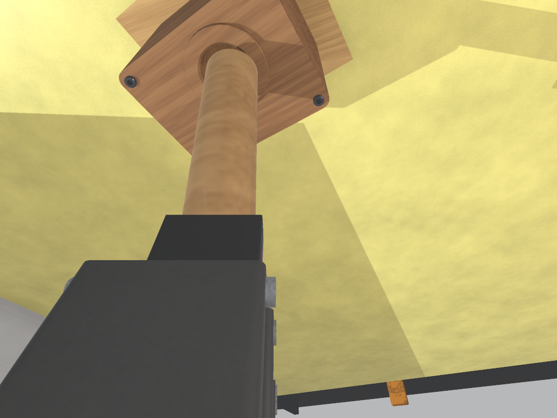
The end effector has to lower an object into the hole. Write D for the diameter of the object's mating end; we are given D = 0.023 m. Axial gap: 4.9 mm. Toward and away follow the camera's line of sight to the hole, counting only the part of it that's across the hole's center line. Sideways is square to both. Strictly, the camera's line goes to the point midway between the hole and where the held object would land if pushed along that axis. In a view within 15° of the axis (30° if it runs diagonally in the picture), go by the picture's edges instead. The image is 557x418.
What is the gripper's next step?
Swing the object's back end 5.3° left and 10.1° to the near side, pivoting on its tip. Move the object 3 mm left and 3 mm to the far side. Then guide it straight in.
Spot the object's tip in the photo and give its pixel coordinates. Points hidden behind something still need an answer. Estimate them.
(232, 73)
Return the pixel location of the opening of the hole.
(226, 72)
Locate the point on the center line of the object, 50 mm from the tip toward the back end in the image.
(224, 157)
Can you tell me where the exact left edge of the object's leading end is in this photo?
(206, 65)
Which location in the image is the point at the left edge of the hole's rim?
(200, 63)
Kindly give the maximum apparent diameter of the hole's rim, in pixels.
55 px
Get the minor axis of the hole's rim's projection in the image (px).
48 px
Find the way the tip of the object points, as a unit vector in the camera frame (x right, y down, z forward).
[-0.03, -0.84, 0.54]
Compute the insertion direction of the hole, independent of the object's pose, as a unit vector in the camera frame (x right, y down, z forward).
[0.00, -0.72, 0.69]
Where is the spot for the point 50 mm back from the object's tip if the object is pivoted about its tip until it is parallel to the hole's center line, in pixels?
(217, 135)
